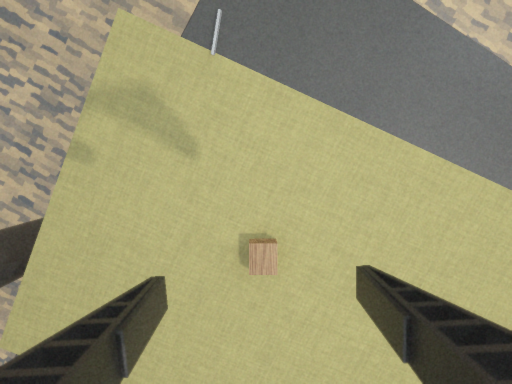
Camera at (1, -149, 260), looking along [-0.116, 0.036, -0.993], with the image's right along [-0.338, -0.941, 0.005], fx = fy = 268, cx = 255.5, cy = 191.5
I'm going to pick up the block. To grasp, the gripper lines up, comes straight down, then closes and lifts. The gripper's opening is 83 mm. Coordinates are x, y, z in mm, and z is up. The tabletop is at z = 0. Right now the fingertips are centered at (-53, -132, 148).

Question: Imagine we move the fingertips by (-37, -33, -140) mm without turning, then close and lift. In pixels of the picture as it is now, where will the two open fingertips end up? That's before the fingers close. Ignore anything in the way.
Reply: (260, 244) and (345, 239)

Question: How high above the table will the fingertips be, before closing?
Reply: 8 mm

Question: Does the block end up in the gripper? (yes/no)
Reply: no

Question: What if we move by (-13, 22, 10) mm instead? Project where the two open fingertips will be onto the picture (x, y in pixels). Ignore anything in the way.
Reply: (120, 348) and (322, 338)

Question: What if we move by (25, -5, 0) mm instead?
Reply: (156, 235) and (350, 225)

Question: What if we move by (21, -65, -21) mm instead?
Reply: (285, 191) and (451, 182)

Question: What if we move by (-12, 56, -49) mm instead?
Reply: (117, 299) and (247, 292)

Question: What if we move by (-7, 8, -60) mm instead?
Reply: (188, 261) and (313, 254)

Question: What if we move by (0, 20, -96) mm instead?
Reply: (182, 241) and (286, 235)
